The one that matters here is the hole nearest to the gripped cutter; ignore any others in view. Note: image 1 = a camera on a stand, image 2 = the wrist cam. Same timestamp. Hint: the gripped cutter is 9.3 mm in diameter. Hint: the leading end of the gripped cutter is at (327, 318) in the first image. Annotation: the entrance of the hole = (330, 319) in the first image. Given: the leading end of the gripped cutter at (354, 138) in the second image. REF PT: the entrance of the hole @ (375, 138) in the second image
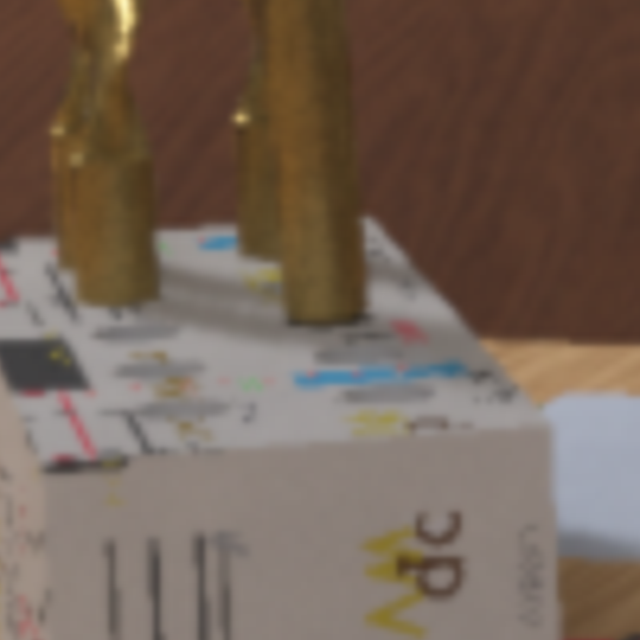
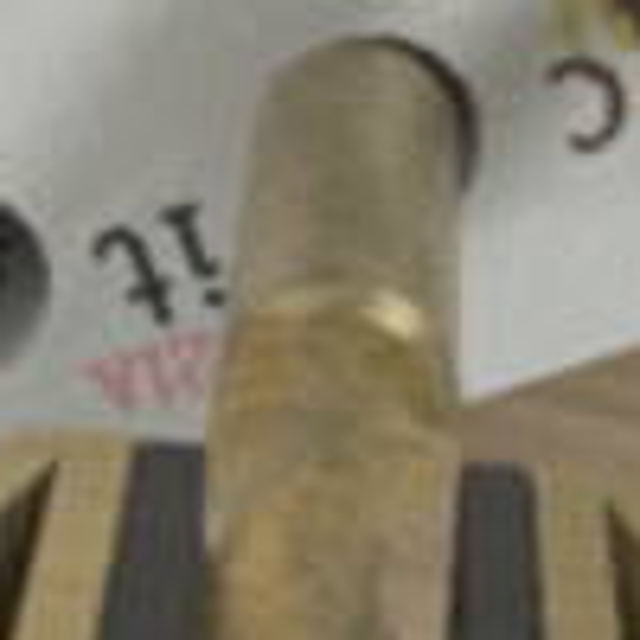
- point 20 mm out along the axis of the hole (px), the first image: (323, 136)
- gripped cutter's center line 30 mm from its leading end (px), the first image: (305, 44)
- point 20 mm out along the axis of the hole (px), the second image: (383, 288)
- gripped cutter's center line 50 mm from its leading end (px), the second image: (327, 529)
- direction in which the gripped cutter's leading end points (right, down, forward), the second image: [0.00, -0.36, 0.93]
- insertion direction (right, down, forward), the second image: [-0.03, -0.40, 0.92]
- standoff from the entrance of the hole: 0.3 mm
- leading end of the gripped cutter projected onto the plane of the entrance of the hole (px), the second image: (354, 136)
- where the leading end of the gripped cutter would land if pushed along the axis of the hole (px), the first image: (327, 321)

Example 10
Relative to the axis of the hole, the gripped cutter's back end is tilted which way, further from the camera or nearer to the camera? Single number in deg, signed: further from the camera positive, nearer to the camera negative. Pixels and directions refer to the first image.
-1

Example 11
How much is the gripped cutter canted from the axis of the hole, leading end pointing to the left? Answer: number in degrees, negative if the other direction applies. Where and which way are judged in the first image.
-2

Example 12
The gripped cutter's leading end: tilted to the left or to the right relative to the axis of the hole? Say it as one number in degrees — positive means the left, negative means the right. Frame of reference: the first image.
-2

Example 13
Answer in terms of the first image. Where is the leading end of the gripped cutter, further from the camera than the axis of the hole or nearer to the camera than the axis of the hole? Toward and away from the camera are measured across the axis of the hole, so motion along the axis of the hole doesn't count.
nearer

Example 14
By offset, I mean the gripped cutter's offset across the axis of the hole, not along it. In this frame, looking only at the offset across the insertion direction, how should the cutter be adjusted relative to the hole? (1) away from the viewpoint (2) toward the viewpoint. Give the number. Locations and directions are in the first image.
1

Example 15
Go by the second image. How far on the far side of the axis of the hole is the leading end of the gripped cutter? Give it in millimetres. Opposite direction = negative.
-0.2
